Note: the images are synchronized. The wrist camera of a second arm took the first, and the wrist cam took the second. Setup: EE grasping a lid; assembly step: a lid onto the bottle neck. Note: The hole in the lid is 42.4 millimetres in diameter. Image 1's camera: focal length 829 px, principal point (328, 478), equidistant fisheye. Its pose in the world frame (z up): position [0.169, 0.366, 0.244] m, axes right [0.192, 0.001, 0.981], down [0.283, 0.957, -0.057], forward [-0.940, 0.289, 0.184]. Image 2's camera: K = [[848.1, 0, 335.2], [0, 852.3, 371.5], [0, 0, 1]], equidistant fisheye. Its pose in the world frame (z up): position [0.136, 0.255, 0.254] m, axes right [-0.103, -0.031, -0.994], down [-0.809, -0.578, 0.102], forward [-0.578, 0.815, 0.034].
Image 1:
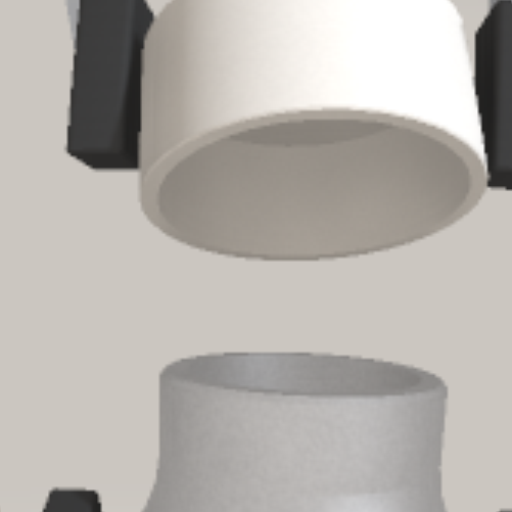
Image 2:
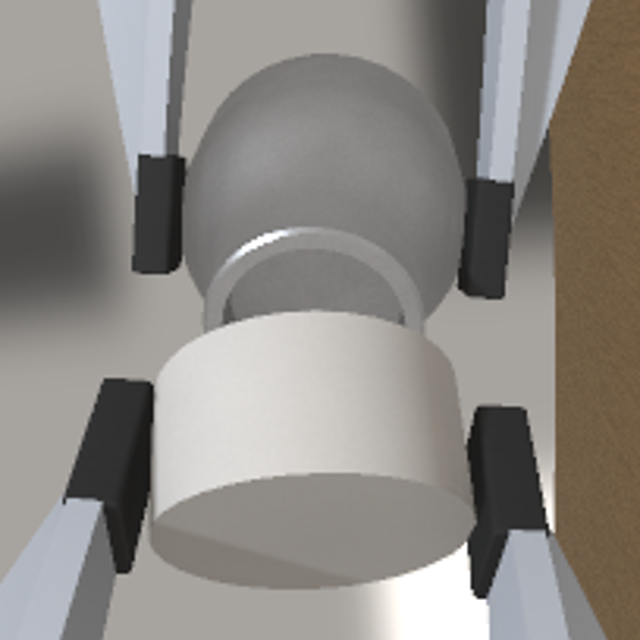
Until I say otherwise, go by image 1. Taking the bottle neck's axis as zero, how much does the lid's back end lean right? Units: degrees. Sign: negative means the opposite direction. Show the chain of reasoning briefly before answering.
Leading end at (314, 198)
20 mm back along its center line: (306, 78)
If it were straight, that would be at (323, 56)
The difference has a component of 15.9 px left
At about 7.16 px/mm, that's 15.9 / 7.16 = 2.2 mm
Its back end leans asin(2.2 / 20) = 6° that way, so its leading end points right
Answer: -6

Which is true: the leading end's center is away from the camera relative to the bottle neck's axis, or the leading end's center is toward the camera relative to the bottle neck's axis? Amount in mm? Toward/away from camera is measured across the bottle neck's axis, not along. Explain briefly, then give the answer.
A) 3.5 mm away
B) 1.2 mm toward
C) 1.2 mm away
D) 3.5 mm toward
Image 1: leading end at (314, 198), bottle neck at (304, 370)
Image 2: leading end at (305, 397), bottle neck at (313, 330)
Let g be the gap along the axis, d the offset away from image 1's camera, and s the offset to the right in image 1
s ≈ 0.1 mm
In image 1 it looks 23.6 mm out along the axis: 0.99 g + 0.15 d = 23.6
In image 2 it looks 10.5 mm out along the axis: 0.55 g + 0.84 d + 0.02 s = 10.5
Solving: g = 24.4 mm, d = -3.5 mm
Answer: D

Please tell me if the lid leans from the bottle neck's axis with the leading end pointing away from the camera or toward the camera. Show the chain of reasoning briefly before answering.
If it were straight, the lid would be seen about 93° from end-on
It's seen about 116° from end-on
Its back end leans 116 - 93 = 23° away from the camera, so its leading end points toward the camera
Answer: Toward
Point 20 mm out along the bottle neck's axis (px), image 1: (311, 231)
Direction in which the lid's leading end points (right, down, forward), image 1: [0.07, 0.99, -0.11]
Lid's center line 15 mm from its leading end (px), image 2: (310, 486)
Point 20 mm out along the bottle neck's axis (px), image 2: (307, 397)
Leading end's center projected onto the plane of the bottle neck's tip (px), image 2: (313, 314)
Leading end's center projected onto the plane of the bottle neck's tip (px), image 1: (305, 374)

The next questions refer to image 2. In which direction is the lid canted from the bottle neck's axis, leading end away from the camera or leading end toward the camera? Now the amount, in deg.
22° toward
